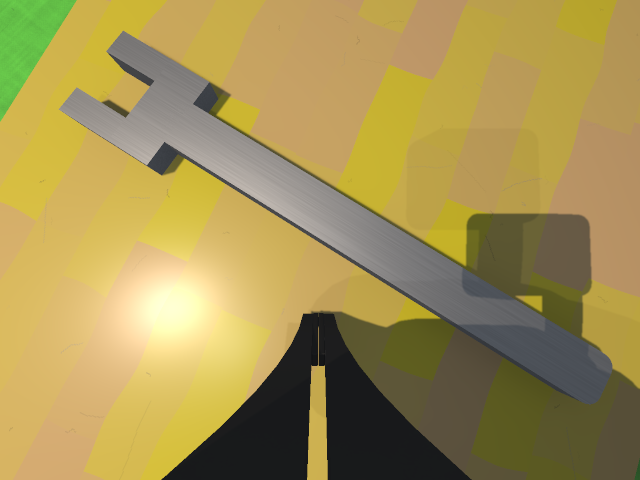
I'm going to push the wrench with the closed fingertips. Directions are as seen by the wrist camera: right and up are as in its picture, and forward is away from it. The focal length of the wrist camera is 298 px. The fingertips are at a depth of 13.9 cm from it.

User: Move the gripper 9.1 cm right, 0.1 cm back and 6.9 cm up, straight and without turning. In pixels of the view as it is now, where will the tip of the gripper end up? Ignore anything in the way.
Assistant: [515, 170]

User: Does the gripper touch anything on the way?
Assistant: Yes.
